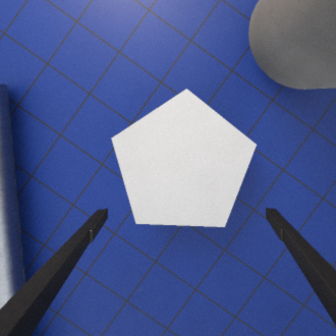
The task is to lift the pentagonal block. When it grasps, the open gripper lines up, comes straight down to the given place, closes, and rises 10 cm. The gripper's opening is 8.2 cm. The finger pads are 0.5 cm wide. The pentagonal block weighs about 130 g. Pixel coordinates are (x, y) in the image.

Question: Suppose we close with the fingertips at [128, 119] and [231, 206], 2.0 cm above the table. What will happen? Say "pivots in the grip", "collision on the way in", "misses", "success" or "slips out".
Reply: success
